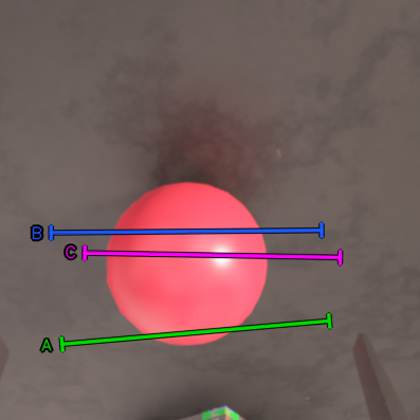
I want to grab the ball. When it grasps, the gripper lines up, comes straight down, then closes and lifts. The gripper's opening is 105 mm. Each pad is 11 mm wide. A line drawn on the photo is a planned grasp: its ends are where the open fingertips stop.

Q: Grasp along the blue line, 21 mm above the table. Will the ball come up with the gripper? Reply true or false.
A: true
